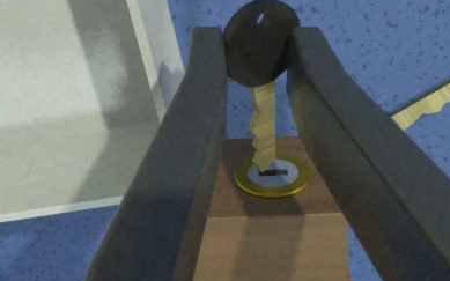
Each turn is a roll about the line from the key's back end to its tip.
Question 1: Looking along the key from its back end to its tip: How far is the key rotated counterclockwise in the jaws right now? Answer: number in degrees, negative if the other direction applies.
31
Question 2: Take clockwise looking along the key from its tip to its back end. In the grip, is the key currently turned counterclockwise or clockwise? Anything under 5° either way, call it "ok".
Clockwise
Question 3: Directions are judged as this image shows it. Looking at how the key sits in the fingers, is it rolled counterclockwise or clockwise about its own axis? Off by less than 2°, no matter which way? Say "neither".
Counterclockwise
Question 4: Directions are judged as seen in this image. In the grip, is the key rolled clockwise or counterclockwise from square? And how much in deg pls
Counterclockwise, 31°
